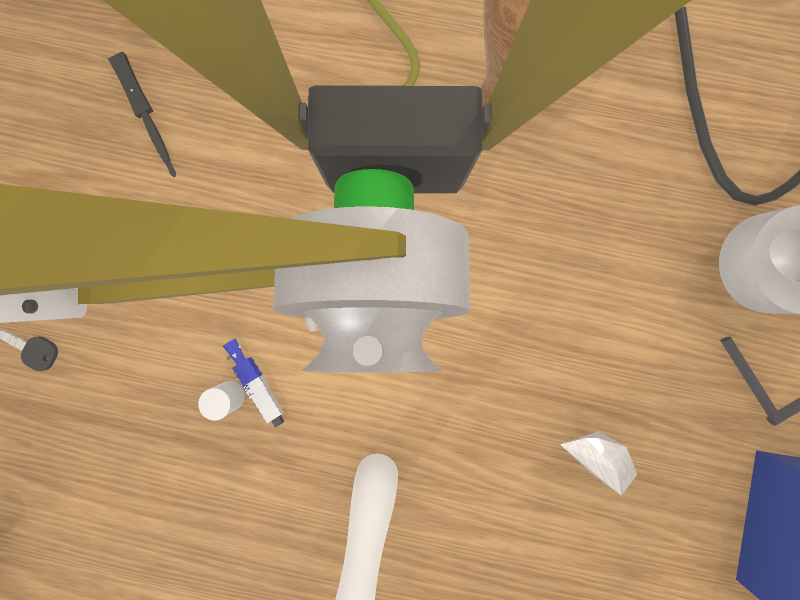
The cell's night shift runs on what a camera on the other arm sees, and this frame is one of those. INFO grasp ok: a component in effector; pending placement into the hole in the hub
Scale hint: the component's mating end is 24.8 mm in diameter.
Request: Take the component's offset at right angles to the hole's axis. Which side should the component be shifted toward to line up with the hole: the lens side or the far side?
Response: the far side
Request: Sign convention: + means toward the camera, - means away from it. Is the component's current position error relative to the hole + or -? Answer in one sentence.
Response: The error is +.
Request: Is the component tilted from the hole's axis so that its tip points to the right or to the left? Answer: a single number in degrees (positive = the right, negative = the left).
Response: +0.3
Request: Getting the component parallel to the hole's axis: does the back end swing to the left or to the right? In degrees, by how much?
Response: Right, 0.3°
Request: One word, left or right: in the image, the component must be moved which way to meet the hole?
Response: right
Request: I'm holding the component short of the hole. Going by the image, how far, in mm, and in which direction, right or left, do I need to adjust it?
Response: 3.2 mm, right
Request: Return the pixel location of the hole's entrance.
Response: (384, 179)
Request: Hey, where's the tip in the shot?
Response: (374, 186)
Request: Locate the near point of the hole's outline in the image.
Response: (385, 164)
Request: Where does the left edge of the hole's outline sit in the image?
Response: (344, 178)
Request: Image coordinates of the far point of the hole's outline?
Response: (384, 191)
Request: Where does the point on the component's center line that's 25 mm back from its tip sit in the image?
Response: (373, 263)
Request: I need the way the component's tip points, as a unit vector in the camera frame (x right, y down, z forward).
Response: [0.00, -0.99, 0.14]
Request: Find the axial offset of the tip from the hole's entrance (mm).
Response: 3.5 mm
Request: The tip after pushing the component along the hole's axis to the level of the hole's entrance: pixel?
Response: (374, 175)
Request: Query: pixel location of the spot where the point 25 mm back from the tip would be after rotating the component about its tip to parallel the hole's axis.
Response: (374, 265)
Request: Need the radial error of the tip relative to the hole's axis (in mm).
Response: 5.0 mm
